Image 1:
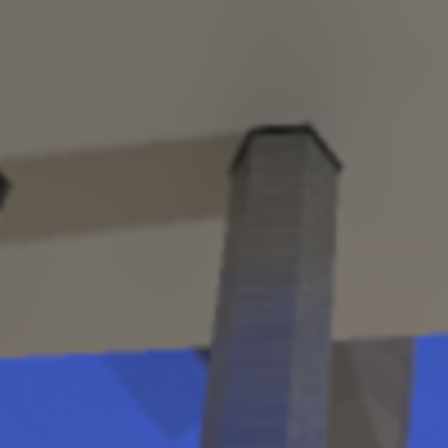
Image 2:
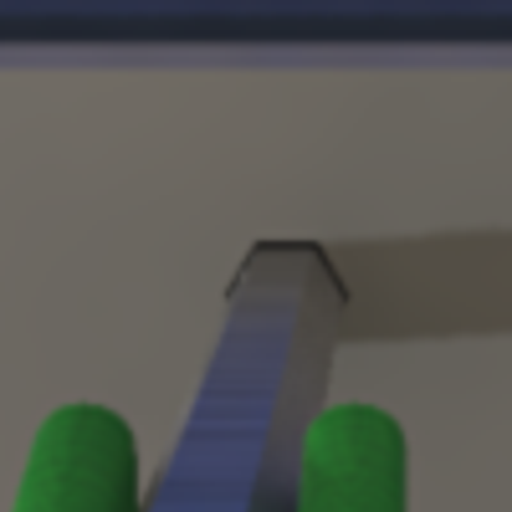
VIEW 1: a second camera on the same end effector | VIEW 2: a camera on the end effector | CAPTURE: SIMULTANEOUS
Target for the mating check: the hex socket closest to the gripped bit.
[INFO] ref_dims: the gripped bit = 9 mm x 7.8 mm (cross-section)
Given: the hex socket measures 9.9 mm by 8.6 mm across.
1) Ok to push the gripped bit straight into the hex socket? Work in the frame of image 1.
Yes. It's lined up and straight, so slide it straight in.

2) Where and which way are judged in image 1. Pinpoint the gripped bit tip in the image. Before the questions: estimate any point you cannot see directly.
(285, 170)

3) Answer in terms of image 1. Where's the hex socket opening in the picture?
(285, 169)

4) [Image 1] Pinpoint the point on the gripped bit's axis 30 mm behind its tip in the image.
(267, 383)

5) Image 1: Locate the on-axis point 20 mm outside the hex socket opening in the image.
(275, 304)

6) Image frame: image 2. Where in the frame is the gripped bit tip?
(285, 296)

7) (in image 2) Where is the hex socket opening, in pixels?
(286, 295)

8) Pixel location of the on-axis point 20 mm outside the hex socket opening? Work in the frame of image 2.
(270, 346)

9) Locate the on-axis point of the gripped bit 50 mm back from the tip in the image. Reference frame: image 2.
(240, 450)

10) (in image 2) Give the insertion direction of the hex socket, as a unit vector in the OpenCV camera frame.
[0.00, -0.04, 1.00]

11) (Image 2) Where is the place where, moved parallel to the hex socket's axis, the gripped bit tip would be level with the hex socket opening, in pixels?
(285, 296)

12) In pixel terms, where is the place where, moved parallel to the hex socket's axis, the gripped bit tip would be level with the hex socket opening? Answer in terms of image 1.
(285, 169)
